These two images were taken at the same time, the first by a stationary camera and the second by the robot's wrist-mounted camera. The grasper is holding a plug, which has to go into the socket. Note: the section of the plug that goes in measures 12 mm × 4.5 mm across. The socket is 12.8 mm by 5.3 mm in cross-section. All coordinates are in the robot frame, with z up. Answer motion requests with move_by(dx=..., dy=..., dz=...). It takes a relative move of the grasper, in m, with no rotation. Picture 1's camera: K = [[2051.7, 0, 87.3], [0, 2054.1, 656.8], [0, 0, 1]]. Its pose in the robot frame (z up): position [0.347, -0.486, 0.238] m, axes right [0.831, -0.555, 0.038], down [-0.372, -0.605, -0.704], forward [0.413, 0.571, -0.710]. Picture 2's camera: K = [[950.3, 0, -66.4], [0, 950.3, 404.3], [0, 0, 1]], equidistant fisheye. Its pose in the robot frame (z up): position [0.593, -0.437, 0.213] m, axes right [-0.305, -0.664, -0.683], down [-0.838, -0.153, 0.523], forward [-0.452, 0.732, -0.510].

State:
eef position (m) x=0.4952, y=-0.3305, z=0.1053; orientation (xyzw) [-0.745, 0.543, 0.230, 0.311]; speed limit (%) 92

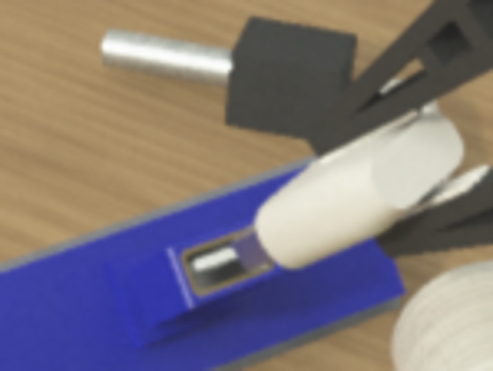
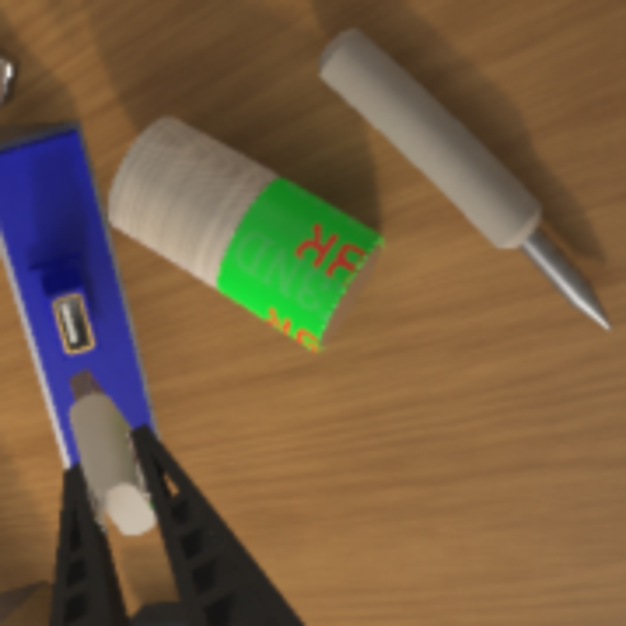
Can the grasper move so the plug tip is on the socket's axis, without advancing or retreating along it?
move_by(dx=0.0061, dy=-0.0003, dz=-0.0003)
